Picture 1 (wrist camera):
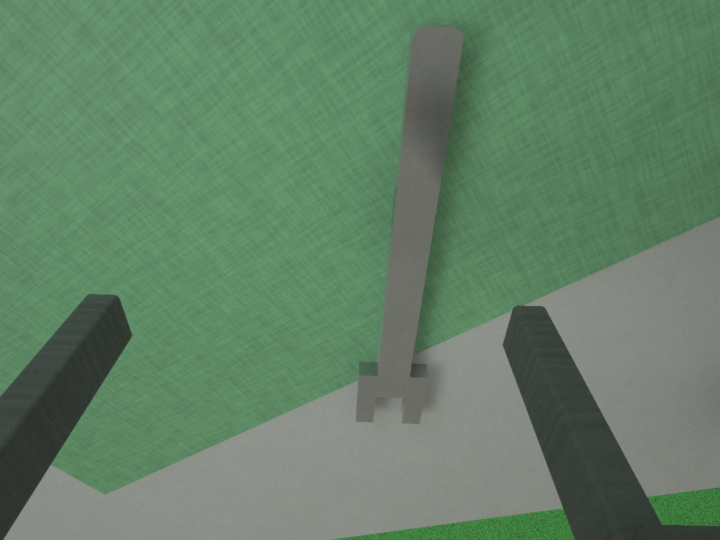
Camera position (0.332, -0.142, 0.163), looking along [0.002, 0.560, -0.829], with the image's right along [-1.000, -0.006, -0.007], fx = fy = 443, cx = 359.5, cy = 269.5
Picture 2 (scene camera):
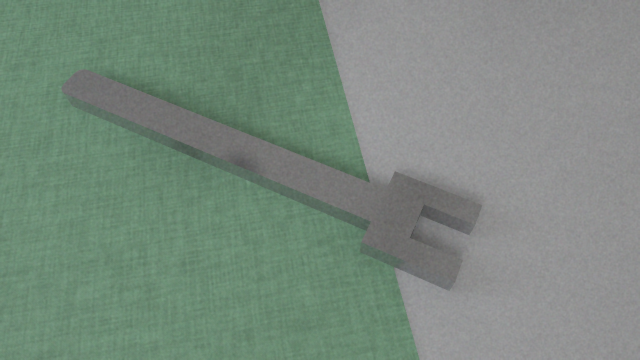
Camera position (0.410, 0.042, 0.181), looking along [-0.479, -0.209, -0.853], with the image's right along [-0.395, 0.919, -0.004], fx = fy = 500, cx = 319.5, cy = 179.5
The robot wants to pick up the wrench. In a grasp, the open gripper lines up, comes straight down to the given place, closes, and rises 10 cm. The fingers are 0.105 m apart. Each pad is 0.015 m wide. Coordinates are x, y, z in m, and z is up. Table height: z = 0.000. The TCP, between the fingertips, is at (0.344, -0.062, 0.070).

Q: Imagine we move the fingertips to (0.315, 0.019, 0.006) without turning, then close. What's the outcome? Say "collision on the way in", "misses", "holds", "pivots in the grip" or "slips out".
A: holds
